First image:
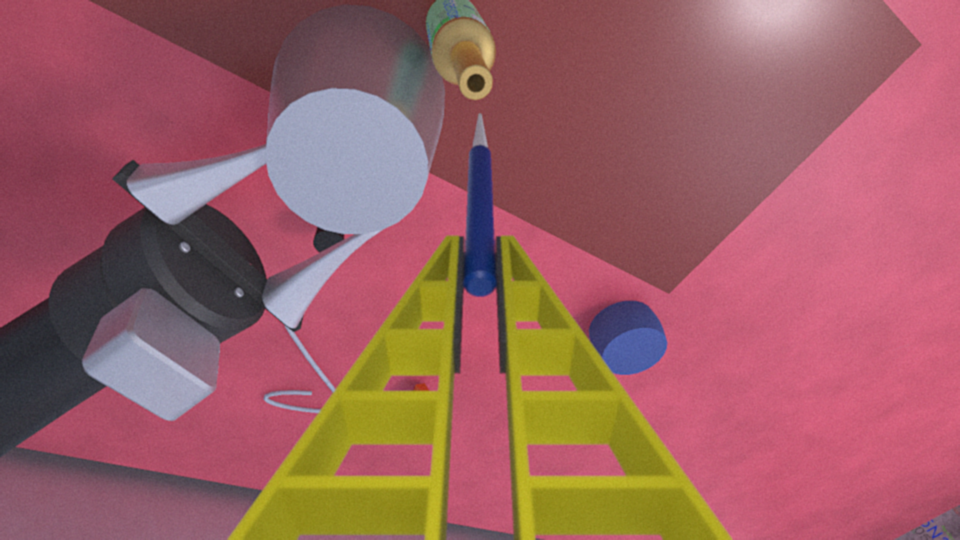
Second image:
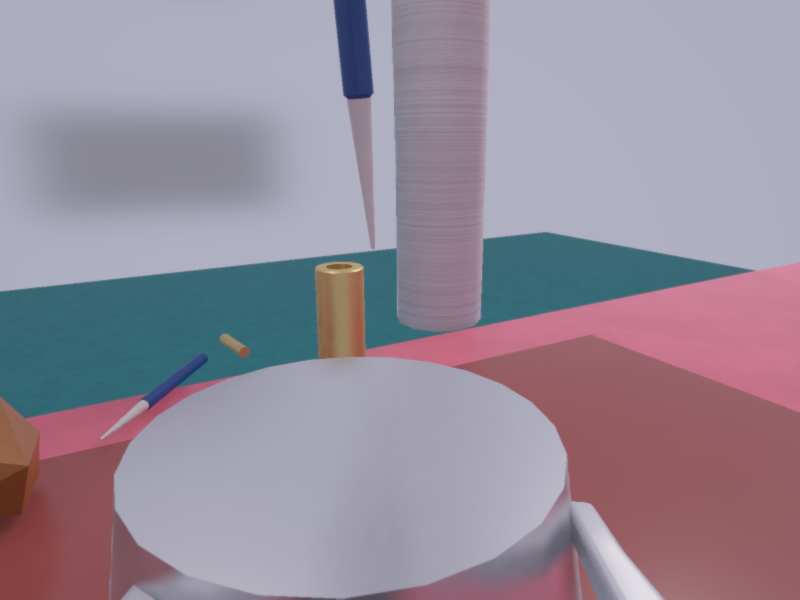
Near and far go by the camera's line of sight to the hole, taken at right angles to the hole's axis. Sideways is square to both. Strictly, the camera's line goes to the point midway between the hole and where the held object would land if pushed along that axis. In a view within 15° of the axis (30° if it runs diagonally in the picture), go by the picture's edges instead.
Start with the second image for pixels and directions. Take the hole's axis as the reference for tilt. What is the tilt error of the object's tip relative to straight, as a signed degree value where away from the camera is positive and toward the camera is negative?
+6°
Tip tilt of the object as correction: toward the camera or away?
As correction, the tip should be tilted 6° toward the camera.
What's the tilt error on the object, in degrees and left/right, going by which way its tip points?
4° right
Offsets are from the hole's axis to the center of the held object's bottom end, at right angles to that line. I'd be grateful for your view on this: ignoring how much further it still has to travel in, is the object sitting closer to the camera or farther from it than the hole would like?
closer
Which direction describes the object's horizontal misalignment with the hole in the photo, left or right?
Right
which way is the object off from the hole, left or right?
right
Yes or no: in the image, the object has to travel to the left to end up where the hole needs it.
Yes
